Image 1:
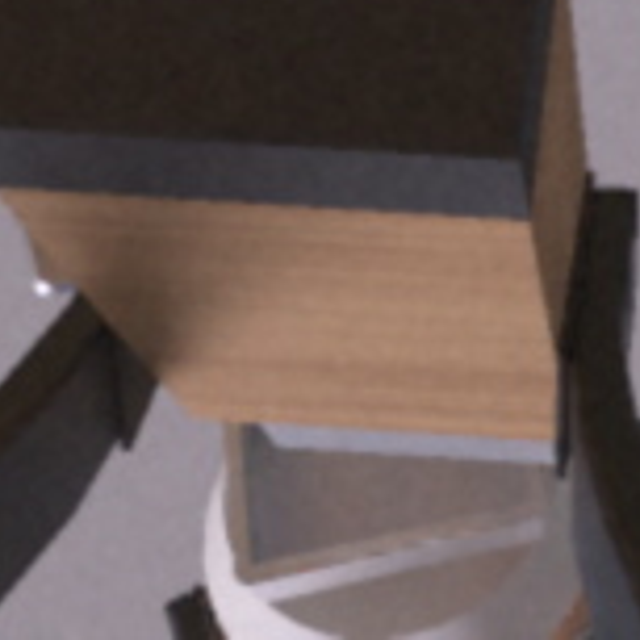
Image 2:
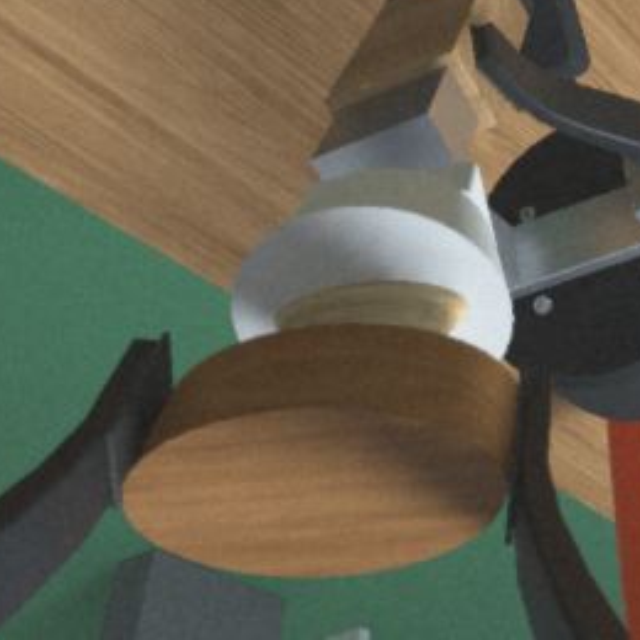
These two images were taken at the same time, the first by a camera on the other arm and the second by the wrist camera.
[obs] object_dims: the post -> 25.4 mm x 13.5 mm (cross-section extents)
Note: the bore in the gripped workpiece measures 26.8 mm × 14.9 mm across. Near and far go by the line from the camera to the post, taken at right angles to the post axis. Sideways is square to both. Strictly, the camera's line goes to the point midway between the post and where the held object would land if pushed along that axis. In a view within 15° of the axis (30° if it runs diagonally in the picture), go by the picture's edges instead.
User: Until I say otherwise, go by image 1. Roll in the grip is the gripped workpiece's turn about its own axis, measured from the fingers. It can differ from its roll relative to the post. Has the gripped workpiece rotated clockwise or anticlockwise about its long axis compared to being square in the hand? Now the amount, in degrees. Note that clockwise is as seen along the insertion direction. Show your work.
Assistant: Across its leading end, its midline runs from x=226, y=487 to x=535, y=419
Square in the fingers, that would run from x=234, y=526 to x=524, y=383
So it's rolled about 14° anticlockwise
Final answer: 14° anticlockwise

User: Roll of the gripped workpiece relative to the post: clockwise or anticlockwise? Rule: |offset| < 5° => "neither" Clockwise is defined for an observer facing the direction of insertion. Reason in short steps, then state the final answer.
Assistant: Across its leading end, its midline runs from x=226, y=487 to x=535, y=419
Matched to the post, that would run from x=229, y=442 to x=536, y=463
So it's rolled about 16° clockwise
Final answer: clockwise

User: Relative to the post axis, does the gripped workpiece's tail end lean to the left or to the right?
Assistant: left

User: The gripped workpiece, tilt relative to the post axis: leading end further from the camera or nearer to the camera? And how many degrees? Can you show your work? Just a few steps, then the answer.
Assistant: Leading end at x=383, y=453
50 mm back along its center line: x=422, y=553
If it were straight, that would be at x=434, y=544
The difference has a component of 1.1 px nearer to the camera
At about 8.69 px/mm, that's 1.1 / 8.69 = 0.1 mm
Its tail end leans asin(0.1 / 50) = 0° that way
Final answer: 0°

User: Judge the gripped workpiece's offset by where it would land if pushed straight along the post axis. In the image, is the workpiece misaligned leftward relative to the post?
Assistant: Yes
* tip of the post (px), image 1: x=426, y=377
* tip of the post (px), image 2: x=385, y=166
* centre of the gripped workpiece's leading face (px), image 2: x=403, y=216
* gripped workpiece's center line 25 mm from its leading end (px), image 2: x=374, y=304
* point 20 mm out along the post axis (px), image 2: x=358, y=225
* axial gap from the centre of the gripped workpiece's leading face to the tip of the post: 14.4 mm
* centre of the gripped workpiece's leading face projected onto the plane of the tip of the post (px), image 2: x=419, y=174
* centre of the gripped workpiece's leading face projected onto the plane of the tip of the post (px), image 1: x=363, y=418

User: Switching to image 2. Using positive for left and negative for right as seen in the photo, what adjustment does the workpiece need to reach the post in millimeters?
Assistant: +6.4 mm

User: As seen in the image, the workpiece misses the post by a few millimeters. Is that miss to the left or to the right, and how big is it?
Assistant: To the right, 6.4 mm
